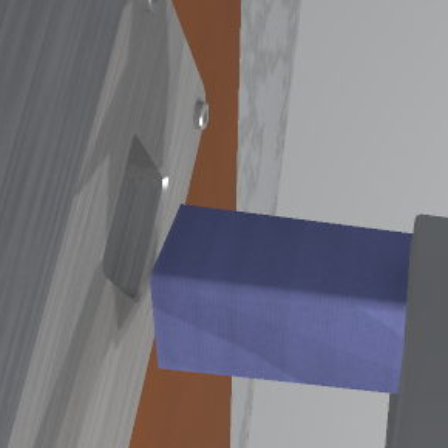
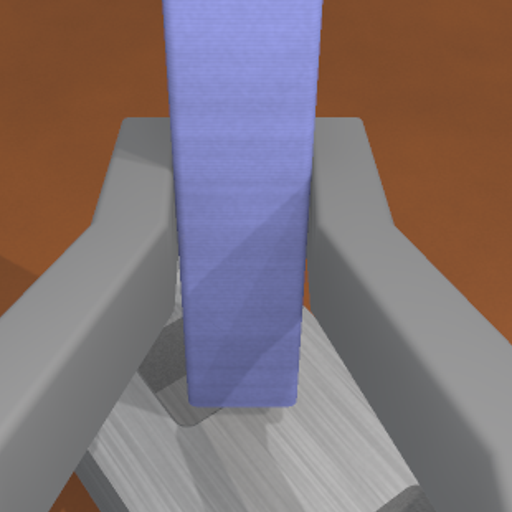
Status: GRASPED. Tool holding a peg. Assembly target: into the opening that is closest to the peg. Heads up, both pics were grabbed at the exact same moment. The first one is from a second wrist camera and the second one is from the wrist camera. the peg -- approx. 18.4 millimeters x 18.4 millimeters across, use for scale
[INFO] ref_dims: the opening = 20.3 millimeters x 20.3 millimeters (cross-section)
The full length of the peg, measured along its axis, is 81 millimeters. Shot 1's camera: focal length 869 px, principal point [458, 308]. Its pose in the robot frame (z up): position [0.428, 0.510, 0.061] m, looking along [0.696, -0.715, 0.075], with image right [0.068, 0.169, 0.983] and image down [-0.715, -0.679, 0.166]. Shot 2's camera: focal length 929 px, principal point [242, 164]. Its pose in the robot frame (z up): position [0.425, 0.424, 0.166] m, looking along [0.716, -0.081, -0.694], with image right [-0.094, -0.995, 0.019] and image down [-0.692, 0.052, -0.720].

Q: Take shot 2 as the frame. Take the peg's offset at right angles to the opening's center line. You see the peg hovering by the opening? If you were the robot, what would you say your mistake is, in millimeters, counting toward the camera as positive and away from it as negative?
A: +4.5 mm
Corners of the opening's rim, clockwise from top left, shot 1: [136, 128], [168, 180], [139, 301], [101, 268]
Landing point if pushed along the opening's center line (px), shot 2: [241, 380]
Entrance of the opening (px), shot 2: [199, 359]
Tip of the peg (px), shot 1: [170, 285]

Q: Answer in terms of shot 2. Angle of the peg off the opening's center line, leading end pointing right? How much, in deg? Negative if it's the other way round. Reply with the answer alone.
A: +1

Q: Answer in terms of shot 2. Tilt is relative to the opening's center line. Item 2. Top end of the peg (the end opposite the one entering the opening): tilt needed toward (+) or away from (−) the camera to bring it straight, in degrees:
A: 3°

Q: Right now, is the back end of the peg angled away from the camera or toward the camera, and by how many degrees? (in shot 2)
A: Away from the camera, 3 degrees
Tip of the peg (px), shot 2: [242, 362]
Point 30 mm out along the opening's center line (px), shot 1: [340, 255]
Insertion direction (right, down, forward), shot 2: [-0.02, 0.72, 0.69]
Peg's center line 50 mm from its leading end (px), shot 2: [242, 142]
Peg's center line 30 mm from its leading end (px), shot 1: [370, 309]

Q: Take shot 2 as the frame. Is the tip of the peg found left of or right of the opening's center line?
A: Right

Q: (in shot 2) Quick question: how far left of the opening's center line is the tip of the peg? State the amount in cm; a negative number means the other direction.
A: -0.77
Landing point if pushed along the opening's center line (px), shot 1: [131, 279]
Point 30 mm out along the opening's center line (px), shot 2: [196, 252]
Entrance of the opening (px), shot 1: [138, 220]
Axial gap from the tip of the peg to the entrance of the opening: 0.57 cm
